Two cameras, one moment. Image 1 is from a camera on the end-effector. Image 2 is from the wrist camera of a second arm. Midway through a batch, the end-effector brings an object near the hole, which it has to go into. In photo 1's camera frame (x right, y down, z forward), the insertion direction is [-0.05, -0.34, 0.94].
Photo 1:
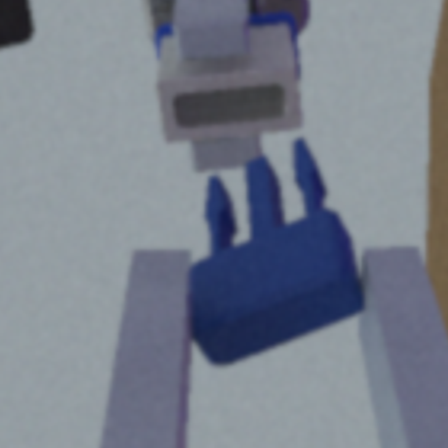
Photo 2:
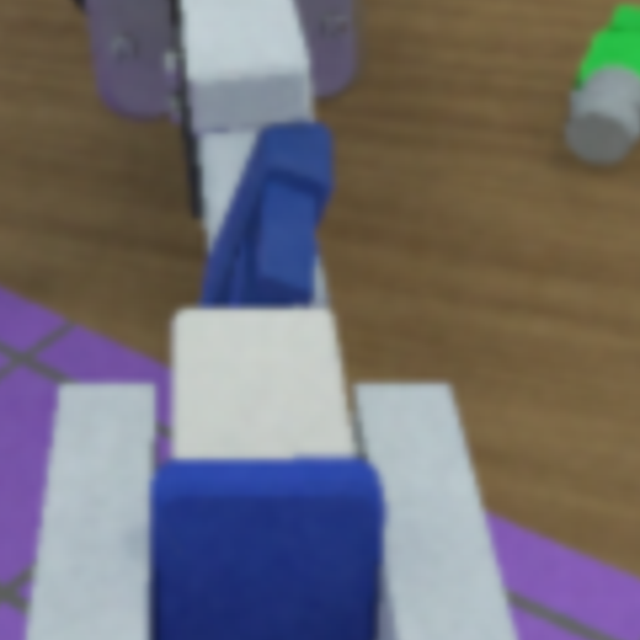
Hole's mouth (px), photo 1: (229, 106)
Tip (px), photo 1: (262, 170)
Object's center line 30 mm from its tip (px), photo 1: (273, 280)
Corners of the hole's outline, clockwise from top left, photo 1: (171, 94), (283, 82), (286, 117), (176, 129)
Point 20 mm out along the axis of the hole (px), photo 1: (230, 153)
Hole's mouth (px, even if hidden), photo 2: (251, 446)
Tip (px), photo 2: (256, 356)
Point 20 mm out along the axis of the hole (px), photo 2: (245, 335)
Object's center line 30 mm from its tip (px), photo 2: (266, 232)
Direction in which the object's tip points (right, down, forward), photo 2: [-0.07, 0.33, -0.94]
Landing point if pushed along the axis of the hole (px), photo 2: (266, 494)
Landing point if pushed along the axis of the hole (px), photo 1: (256, 110)

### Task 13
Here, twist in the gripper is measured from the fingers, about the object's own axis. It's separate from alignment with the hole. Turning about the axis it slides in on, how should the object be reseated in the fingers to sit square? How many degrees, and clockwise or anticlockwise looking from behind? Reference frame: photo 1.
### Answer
25 degrees clockwise

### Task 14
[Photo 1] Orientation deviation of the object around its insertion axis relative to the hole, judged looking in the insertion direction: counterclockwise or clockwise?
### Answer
counterclockwise

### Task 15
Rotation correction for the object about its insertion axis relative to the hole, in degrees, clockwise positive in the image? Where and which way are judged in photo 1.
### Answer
+20

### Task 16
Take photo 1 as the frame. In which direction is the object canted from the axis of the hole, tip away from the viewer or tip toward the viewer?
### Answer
Toward

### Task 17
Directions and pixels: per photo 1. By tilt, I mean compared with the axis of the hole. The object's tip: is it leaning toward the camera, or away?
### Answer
toward

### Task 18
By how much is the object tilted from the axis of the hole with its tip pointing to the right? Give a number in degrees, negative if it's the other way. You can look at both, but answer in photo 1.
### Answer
-1

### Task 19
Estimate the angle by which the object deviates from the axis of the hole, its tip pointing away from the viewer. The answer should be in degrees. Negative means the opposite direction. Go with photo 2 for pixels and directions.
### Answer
-1

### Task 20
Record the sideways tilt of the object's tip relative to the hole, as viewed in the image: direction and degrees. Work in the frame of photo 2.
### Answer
Left, 4°

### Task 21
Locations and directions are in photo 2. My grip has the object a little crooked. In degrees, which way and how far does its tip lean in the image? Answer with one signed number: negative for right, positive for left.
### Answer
4°

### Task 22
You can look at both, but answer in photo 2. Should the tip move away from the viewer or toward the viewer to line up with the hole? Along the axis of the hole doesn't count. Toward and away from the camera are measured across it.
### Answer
Toward

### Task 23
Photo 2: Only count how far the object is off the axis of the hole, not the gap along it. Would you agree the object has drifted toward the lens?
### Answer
No
